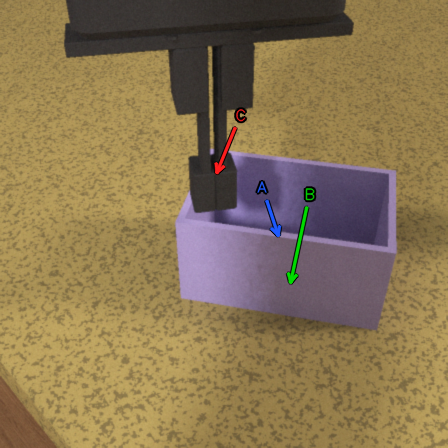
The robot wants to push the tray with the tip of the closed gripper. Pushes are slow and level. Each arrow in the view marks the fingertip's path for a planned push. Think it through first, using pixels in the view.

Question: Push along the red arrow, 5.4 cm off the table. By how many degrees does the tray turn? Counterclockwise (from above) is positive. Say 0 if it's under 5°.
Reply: Center of mass: [287, 241]
Path: [235, 128] to [216, 172]
Looking along the push, its line passes 4.8 cm right of the center of mass.
Pushing on the right turns it counterclockwise.
Answer: 17
